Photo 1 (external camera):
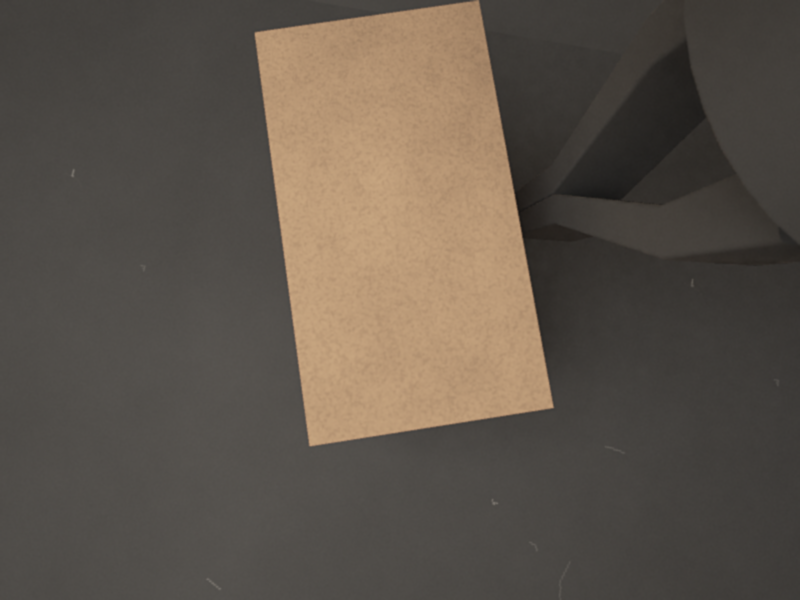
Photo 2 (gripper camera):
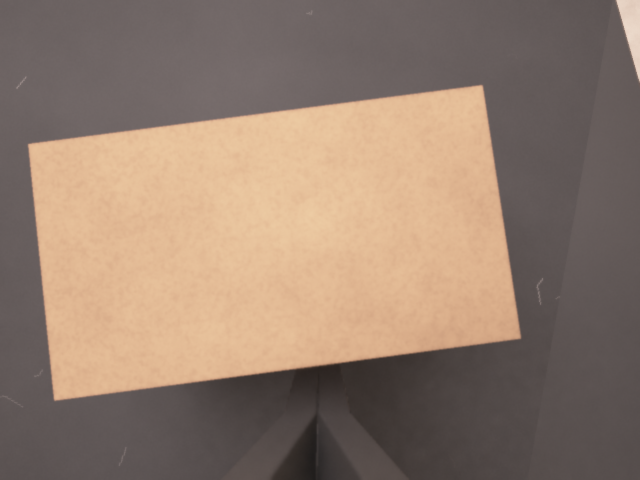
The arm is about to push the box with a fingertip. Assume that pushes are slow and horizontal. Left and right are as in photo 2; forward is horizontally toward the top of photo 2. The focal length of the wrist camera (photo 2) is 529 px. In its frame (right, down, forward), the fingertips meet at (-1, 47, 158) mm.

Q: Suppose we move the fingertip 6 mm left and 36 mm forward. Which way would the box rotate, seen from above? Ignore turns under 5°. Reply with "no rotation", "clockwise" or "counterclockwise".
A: no rotation

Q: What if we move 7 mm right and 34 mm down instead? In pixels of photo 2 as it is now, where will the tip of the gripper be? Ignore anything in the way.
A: (336, 374)

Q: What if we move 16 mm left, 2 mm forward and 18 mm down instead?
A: (269, 379)

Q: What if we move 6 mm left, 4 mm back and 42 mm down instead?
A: (303, 380)

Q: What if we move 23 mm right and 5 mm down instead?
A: (391, 393)

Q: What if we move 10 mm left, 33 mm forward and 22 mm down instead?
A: (287, 284)

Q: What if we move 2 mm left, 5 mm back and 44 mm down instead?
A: (314, 382)
